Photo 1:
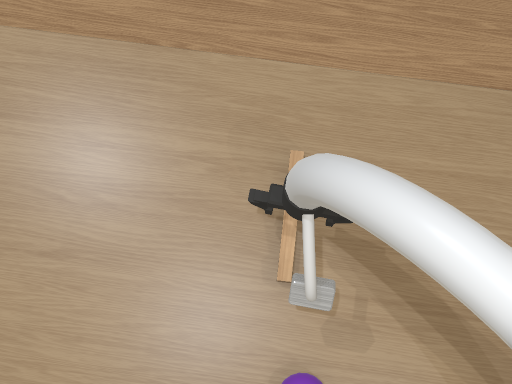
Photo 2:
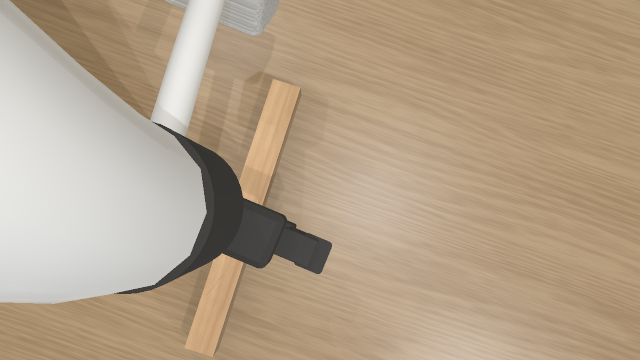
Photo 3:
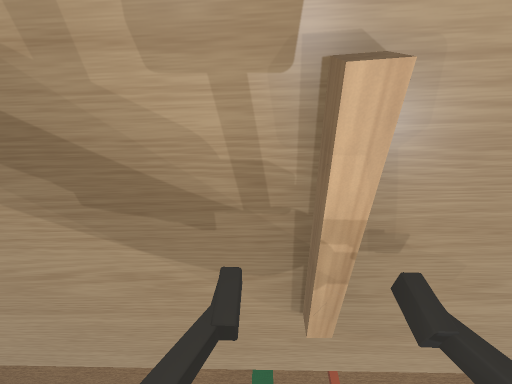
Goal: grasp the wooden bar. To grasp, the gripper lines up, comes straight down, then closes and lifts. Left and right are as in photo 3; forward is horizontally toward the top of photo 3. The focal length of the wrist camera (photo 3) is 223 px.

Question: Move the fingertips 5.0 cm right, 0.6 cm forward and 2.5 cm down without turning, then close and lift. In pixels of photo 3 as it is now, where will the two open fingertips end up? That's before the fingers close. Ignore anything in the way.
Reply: [334, 231] and [467, 235]

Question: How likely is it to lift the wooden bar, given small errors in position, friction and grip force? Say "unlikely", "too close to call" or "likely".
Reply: unlikely
